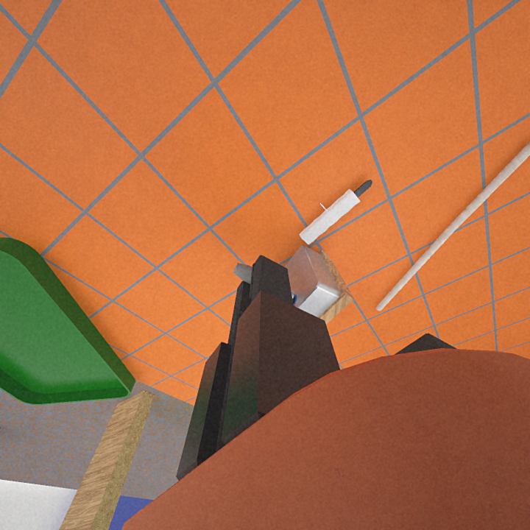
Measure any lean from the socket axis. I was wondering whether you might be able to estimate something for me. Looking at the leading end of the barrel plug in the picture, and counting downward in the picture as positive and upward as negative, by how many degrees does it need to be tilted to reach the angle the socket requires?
-3°

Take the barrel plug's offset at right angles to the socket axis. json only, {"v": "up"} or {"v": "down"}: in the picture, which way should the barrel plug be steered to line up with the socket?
{"v": "down"}

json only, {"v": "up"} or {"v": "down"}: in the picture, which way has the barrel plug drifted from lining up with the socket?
{"v": "up"}

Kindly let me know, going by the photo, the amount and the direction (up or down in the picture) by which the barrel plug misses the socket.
Up, 3 mm

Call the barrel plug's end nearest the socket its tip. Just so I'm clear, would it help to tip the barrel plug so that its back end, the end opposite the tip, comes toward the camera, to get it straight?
Yes
